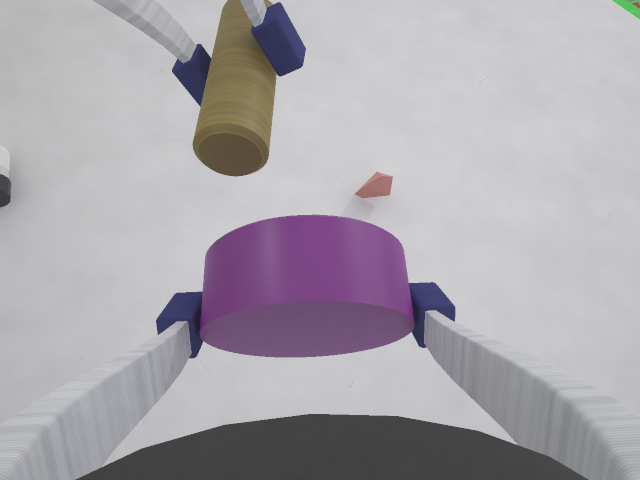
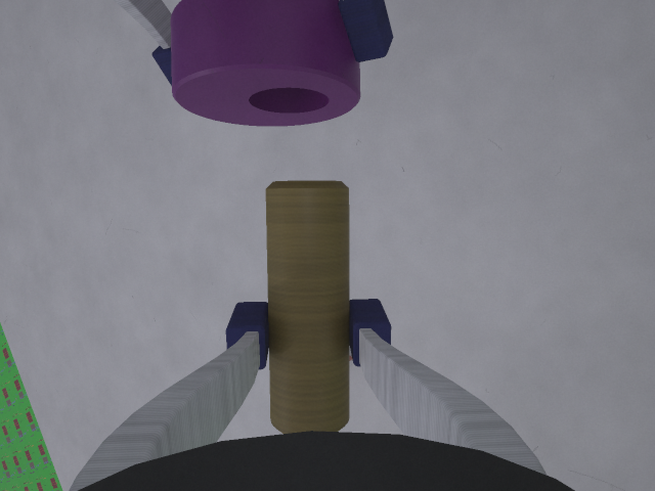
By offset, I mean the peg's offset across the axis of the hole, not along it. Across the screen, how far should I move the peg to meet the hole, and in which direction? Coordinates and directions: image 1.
17.2 mm to the right

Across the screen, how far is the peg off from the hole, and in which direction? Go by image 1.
17.2 mm to the left

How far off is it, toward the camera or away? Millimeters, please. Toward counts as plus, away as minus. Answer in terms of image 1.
+15.4 mm

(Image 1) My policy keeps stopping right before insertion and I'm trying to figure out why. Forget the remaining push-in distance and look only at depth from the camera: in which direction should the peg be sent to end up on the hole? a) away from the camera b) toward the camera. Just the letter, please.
a

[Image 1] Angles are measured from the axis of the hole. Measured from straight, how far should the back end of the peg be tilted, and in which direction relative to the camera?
5°, toward the camera

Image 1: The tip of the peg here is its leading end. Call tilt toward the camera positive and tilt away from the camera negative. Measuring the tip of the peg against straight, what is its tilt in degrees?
+5°

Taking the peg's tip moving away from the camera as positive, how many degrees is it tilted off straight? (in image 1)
-5°

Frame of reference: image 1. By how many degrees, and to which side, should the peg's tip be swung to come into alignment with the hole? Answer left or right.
4 degrees, right

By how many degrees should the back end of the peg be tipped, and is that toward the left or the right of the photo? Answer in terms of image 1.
4°, toward the left.

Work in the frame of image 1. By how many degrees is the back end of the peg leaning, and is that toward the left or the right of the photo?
4°, toward the right.
